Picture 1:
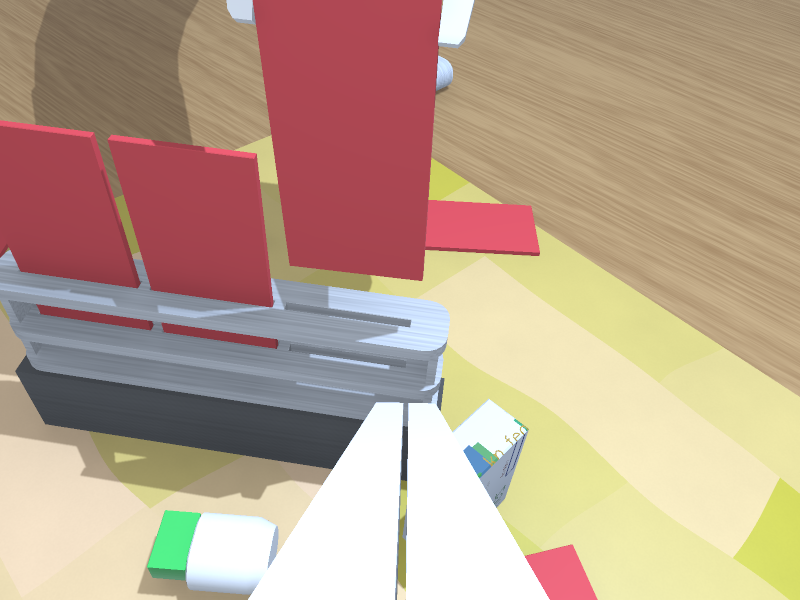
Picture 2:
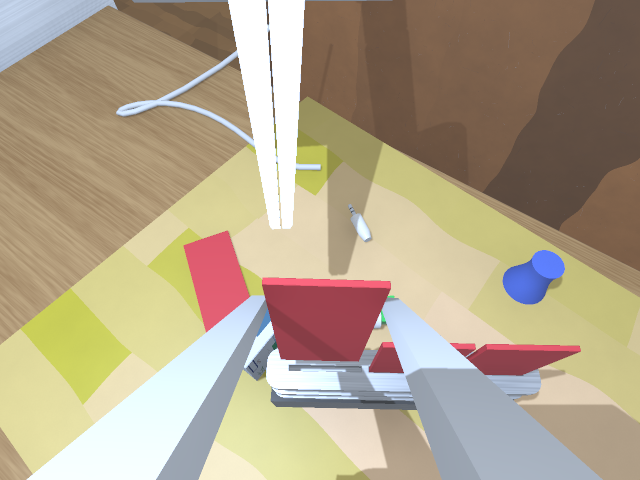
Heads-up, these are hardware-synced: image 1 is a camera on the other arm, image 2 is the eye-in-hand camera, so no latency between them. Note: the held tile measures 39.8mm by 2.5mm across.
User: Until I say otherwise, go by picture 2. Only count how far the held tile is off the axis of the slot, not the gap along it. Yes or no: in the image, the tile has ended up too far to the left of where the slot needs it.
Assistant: Yes
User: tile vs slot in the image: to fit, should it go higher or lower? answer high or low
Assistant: low
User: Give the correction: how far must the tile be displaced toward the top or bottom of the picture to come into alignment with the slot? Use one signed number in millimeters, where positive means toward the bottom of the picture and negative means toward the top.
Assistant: +1.1 mm
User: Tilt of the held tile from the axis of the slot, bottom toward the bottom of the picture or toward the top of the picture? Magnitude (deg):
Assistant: 2 deg down
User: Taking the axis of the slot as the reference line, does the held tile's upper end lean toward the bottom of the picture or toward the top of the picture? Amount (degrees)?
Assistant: 2 deg up
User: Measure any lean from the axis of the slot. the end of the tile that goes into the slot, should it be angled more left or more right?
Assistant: right
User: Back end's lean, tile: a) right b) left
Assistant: a
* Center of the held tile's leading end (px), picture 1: (356, 270)
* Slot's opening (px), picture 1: (347, 314)
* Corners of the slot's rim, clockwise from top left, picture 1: (286, 302), (410, 319), (409, 326), (284, 308)
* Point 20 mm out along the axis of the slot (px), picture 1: (347, 268)
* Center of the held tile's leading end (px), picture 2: (319, 358)
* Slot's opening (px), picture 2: (325, 368)
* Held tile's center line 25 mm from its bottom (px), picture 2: (321, 344)
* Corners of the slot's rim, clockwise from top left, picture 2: (289, 364), (361, 366), (361, 372), (288, 370)
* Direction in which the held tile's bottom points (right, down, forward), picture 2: [-0.02, 0.51, 0.86]
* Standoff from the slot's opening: 20.6 mm
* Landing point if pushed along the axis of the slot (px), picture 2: (320, 366)
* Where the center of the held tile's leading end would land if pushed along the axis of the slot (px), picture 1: (355, 318)
